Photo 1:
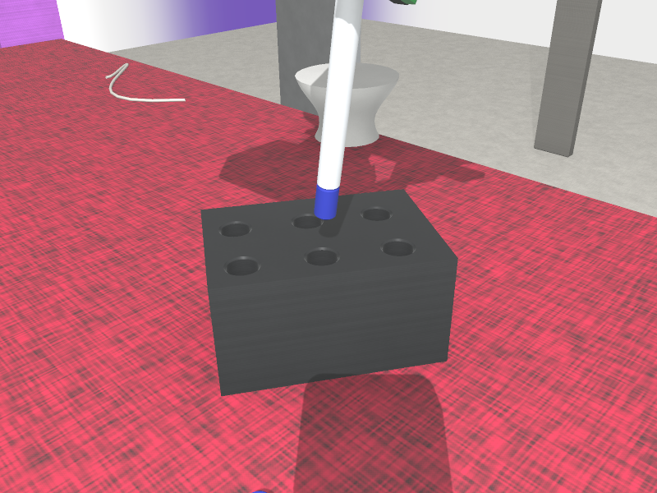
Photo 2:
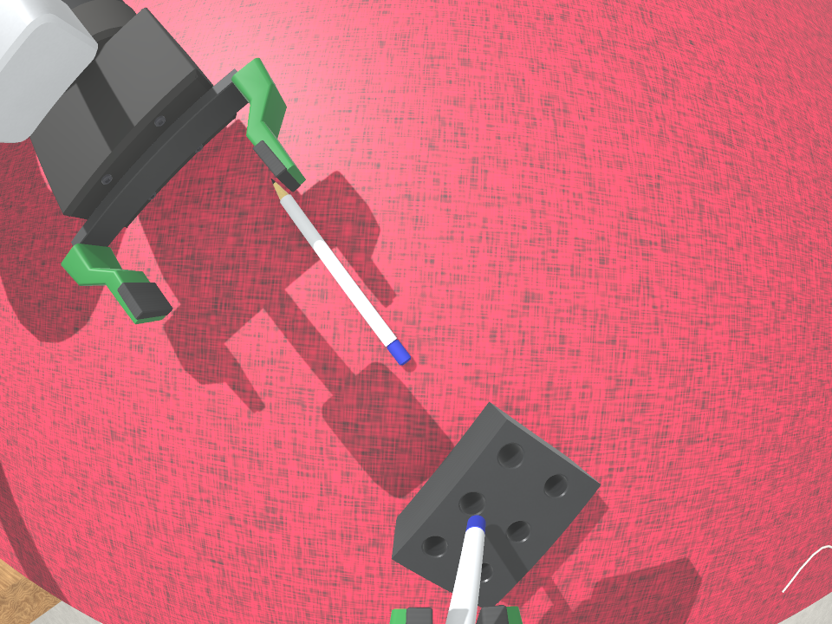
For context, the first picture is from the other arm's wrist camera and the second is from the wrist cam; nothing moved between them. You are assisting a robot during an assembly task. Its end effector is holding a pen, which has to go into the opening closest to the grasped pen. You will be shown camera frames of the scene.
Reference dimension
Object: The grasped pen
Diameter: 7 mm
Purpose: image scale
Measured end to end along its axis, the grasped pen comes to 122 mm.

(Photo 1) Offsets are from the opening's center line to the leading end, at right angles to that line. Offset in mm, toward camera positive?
-1 mm

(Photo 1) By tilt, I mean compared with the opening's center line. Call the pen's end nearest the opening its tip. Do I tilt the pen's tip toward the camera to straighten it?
Yes.

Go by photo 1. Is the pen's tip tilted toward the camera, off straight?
No.

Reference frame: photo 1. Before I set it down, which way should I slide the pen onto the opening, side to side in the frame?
Left

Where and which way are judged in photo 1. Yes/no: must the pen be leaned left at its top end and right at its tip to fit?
yes

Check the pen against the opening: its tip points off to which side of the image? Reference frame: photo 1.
Left

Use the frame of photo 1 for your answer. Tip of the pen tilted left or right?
Left
